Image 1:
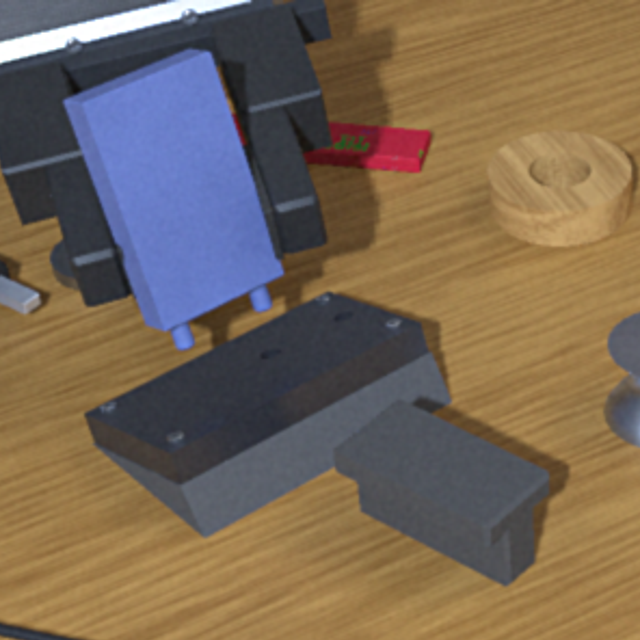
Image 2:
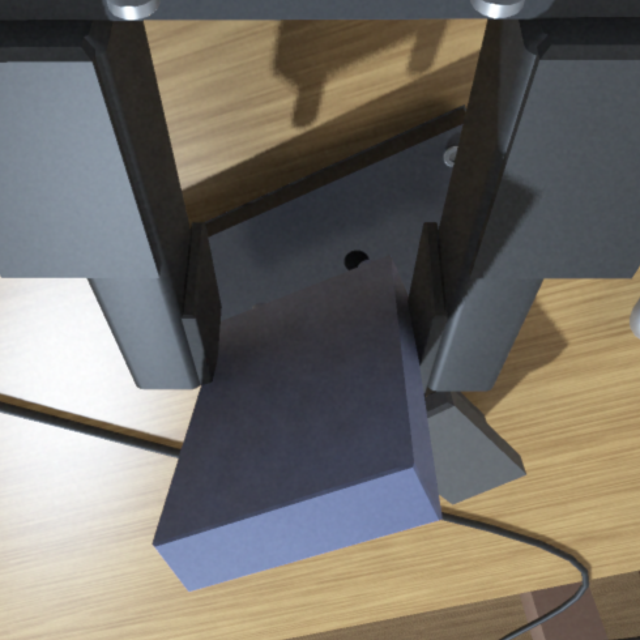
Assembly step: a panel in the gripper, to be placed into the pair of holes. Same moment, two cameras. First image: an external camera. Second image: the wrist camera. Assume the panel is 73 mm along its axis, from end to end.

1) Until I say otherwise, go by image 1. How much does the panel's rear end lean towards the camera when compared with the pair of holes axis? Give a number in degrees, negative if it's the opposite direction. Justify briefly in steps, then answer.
If it were straight, the panel would be seen about 68° from end-on
It's seen about 71° from end-on
Its rear end leans 71 - 68 = 3° further from the camera, so its tip points nearer to the camera
Final answer: -3
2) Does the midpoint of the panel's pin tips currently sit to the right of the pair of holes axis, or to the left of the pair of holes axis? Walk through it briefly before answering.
Tip at (225,327), pair of holes at (307,334)
Gap along the axis ≈ 11.8 mm
Pushed straight in, it lands at (237,365)
Its miss has a component of 75.3 px to the left
Scale that way ≈ 3.56 px/mm
Offset = 75.3 / 3.56 = 21.2 mm
Final answer: Left
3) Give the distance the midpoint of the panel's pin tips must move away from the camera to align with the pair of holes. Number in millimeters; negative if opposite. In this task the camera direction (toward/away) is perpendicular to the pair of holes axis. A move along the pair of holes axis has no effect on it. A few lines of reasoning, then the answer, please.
Image 1: tip at (225,327), pair of holes at (307,334)
Image 2: tip at (315,290), pair of holes at (408,240)
Let g be the gap along the axis, d the offset away from image 1's camera, and s the offset to the right in image 1
s ≈ -21.1 mm
In image 1 it looks 7.9 mm out along the axis: 0.92 g + 0.39 d + 0.01 s = 7.9
In image 2 it looks 6.6 mm out along the axis: 0.45 g - 0.86 d + 0.24 s = 6.6
Solving: g = 11.9 mm, d = -7.3 mm
Final answer: 7.3
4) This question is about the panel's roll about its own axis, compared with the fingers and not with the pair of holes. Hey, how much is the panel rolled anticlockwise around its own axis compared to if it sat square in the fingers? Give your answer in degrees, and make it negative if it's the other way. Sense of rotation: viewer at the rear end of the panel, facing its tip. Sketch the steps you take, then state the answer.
Across its tip, its midline runs from (178,350) to (271,305)
Square in the fingers, that would run from (171,344) to (279,310)
So it's rolled about 25° anticlockwise
Final answer: 25
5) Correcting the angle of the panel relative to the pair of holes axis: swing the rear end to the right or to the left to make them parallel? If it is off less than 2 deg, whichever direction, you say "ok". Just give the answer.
ok
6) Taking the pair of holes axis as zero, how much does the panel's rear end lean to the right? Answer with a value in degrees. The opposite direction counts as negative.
-1
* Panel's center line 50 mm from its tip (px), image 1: (166,159)
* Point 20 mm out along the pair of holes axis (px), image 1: (288,271)
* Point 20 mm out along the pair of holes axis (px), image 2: (416,283)
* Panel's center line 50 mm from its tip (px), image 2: (302,428)
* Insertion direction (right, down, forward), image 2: [0.03, -0.56, 0.83]
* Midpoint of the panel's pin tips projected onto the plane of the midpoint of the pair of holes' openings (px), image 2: (315,265)
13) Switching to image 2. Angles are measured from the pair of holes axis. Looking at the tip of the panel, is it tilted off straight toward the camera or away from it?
Away
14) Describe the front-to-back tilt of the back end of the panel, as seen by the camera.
Leaning toward the camera
